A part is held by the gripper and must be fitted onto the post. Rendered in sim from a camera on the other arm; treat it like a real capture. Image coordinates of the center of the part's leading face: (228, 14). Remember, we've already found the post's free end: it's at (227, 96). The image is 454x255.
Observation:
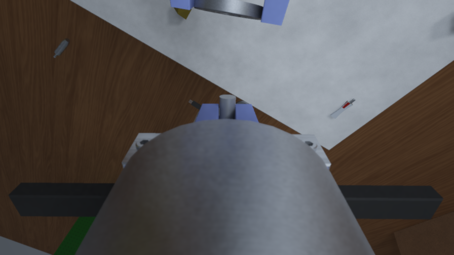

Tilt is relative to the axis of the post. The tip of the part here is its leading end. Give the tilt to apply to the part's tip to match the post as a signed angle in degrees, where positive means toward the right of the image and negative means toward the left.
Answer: +7.2°
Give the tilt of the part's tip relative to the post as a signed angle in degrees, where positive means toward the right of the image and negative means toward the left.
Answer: -7.2°
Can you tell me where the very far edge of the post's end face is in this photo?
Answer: (227, 94)
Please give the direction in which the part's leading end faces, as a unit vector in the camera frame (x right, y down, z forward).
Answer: [-0.16, 0.91, 0.39]
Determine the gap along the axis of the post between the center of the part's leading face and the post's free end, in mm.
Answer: 33.6
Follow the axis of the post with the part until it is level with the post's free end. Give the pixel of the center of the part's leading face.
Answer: (225, 95)
